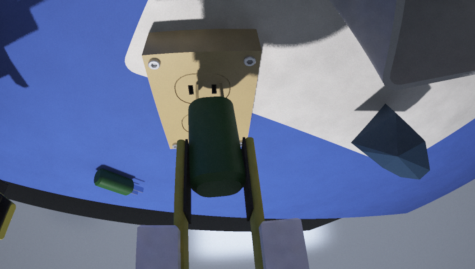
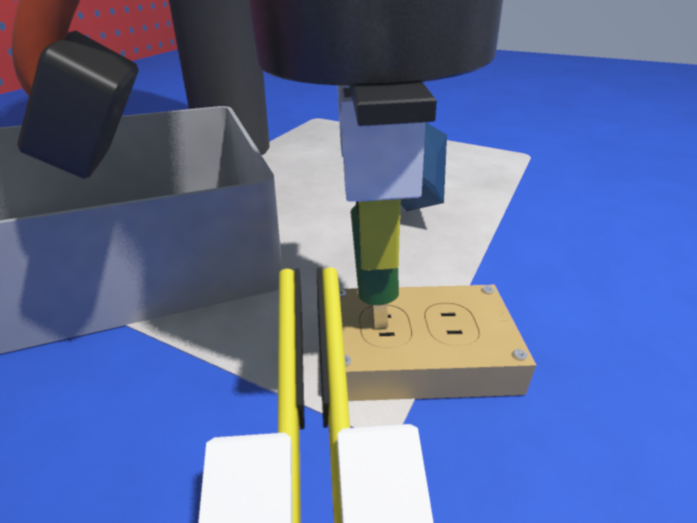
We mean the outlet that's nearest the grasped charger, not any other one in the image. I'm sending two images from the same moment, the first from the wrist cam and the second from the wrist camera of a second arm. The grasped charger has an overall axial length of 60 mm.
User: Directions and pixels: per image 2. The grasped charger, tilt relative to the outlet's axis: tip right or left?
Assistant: Right
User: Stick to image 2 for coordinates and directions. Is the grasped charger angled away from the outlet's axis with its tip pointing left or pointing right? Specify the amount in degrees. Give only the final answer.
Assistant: Right, 6°
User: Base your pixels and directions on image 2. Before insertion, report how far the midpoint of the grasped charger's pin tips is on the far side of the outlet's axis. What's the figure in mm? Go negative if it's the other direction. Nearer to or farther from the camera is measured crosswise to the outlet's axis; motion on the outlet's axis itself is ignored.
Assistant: 3.2
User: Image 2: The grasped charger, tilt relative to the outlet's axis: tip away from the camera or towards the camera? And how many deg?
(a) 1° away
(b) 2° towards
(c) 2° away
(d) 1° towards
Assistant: b
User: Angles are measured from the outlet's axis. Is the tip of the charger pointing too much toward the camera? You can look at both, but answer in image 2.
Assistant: Yes
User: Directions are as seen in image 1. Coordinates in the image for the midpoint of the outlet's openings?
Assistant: (202, 89)
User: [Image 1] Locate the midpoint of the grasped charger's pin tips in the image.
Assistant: (208, 87)
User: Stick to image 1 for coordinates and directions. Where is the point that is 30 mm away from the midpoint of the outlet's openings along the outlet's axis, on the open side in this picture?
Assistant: (202, 135)
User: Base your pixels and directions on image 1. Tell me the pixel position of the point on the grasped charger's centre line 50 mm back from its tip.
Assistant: (216, 168)
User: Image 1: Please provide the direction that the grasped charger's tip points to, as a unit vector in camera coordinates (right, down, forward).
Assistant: [-0.14, -0.78, 0.61]
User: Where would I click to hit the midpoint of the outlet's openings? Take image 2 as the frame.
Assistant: (385, 325)
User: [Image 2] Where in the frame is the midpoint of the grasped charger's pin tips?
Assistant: (380, 319)
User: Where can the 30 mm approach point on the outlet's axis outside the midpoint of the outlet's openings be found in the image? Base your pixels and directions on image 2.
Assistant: (388, 275)
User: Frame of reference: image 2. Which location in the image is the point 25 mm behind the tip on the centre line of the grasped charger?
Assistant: (377, 276)
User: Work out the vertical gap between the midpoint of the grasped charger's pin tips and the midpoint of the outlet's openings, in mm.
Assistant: 0.8 mm
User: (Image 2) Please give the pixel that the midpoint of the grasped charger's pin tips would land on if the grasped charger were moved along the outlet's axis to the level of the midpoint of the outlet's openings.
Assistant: (380, 320)
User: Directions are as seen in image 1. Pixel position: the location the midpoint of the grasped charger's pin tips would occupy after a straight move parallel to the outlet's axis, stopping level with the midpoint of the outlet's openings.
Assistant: (208, 86)
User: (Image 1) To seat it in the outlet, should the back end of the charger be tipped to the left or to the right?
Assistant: left
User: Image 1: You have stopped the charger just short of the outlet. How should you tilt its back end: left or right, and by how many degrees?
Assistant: Left, 3°
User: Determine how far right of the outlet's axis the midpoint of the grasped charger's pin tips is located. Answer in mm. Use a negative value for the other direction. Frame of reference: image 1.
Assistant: 3.5
